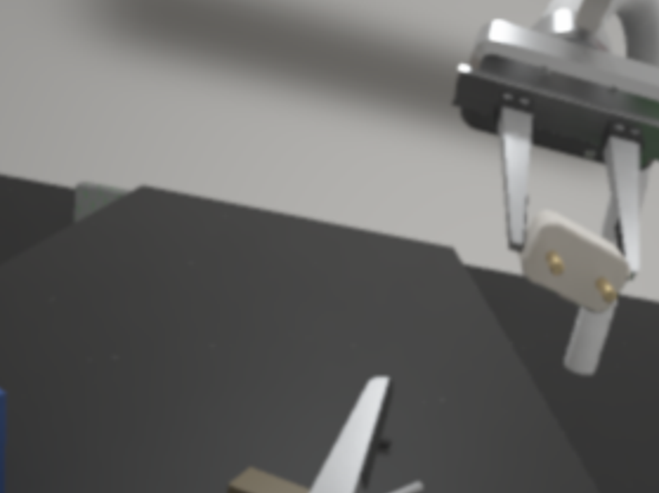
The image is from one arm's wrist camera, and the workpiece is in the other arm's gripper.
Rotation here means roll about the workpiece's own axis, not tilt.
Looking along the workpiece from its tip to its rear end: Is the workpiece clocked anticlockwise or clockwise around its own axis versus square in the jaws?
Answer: Clockwise
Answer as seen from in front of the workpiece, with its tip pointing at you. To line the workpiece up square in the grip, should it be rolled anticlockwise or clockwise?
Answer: Anticlockwise
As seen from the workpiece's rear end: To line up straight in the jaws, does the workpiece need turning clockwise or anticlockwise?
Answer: Clockwise
